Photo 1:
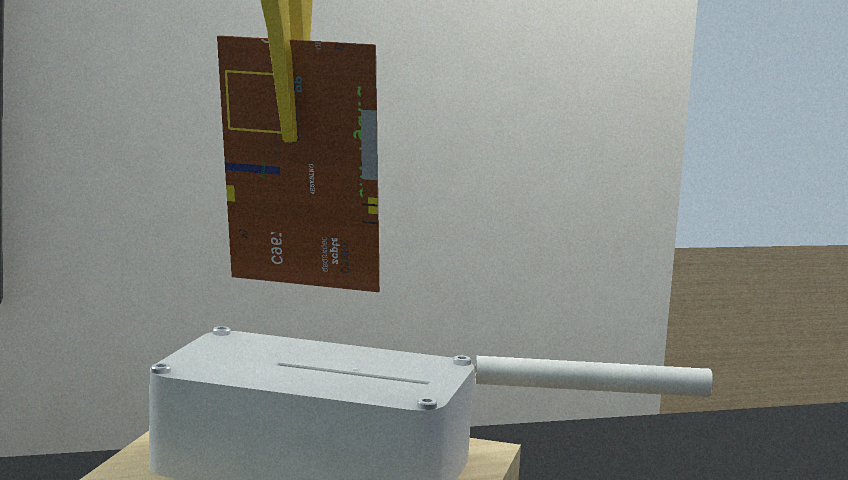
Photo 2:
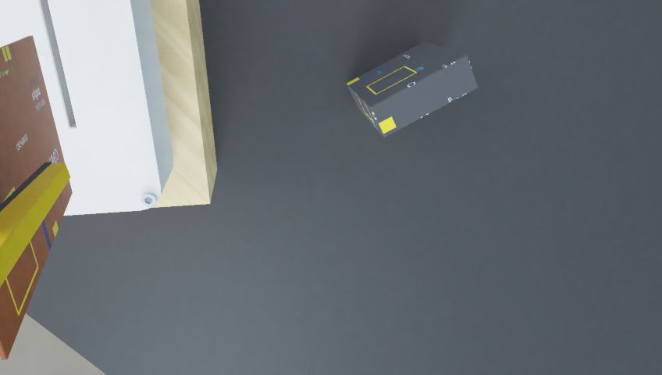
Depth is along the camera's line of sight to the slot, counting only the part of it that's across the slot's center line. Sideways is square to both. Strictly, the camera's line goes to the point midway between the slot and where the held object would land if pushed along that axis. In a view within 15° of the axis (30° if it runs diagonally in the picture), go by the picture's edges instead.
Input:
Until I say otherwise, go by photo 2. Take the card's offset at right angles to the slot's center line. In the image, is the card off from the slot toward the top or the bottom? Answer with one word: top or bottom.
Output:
bottom
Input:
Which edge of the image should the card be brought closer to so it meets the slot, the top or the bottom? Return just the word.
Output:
top
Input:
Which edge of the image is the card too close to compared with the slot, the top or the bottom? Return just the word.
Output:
bottom
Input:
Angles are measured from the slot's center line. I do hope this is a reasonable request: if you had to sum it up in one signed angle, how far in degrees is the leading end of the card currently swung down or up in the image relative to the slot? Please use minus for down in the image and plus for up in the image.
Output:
+5°
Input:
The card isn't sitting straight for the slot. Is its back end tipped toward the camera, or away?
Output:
Toward
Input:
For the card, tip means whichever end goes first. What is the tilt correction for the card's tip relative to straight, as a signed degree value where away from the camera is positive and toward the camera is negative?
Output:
-10°
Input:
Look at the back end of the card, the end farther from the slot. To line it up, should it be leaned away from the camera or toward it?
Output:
Away
